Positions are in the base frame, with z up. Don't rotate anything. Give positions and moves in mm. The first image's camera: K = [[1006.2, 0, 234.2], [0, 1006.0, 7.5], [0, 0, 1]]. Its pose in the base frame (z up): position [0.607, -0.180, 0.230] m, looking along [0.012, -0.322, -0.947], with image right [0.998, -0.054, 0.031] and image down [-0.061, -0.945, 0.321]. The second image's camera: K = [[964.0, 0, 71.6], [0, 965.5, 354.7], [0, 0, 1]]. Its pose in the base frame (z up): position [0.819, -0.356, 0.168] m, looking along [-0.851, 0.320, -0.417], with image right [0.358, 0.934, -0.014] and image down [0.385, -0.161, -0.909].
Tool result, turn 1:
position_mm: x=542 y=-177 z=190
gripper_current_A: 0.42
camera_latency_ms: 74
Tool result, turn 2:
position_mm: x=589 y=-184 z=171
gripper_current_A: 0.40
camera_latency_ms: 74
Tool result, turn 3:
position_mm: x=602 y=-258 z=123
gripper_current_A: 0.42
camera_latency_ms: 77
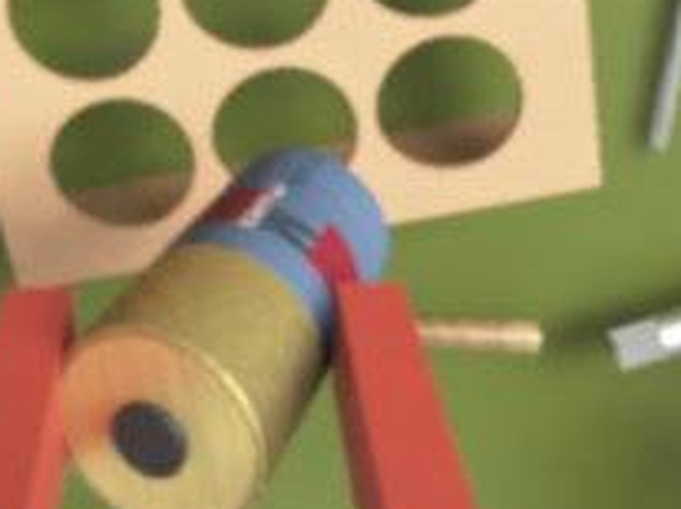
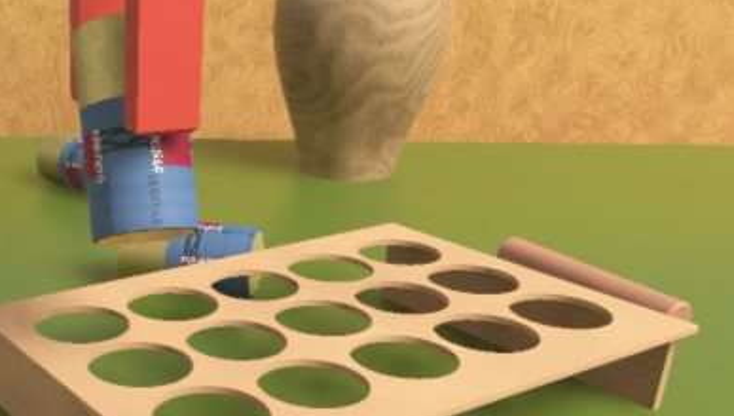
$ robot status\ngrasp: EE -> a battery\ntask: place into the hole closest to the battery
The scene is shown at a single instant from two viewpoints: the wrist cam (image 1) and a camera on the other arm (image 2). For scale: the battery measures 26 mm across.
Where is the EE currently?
x=602 y=-258 z=123
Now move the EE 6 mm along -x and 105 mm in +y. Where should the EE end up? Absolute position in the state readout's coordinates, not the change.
x=596 y=-153 z=123
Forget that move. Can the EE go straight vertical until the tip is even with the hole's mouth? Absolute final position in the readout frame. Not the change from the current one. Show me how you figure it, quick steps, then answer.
Now at x=602 y=-258 z=123
Move by x=0 y=0 z=-34
x: 602 + 0 = 602
y: -258 + 0 = -258
z: 123 - 34 = 89
Final answer: x=602 y=-258 z=89
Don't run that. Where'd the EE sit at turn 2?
x=589 y=-184 z=171
